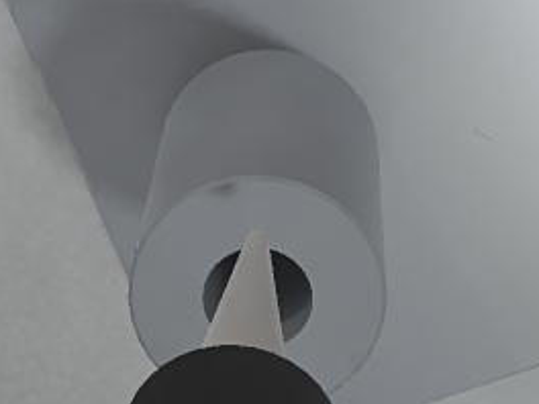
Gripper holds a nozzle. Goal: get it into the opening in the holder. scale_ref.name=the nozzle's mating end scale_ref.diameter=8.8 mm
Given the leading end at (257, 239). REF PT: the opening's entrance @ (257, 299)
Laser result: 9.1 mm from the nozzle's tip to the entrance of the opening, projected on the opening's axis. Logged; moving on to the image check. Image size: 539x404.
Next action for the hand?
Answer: Move the nozzle 9 mm away from the camera. Then guide it straight in.
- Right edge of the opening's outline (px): (312, 304)
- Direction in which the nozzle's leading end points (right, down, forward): [-0.03, -0.41, 0.91]
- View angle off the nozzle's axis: 21°
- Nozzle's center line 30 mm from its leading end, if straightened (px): (243, 389)
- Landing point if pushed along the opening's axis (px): (260, 202)
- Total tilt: 1°
